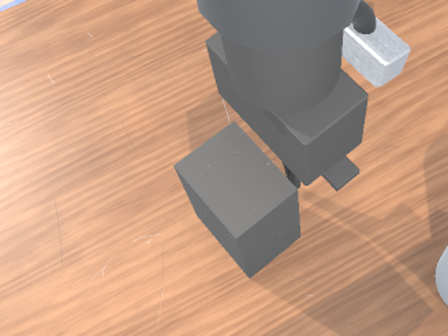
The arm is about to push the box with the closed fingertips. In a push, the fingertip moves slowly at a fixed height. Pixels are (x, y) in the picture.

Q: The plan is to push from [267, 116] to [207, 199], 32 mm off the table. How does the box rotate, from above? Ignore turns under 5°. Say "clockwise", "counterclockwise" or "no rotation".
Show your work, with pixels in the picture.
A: In the picture, it goes mostly down.
The center of mass is at [242, 204]. Projected to the push's height, it's at [244, 211].
The push's line passes left of the center of mass.
Pushing down, left of the center of mass, turns it counterclockwise.
Answer: counterclockwise
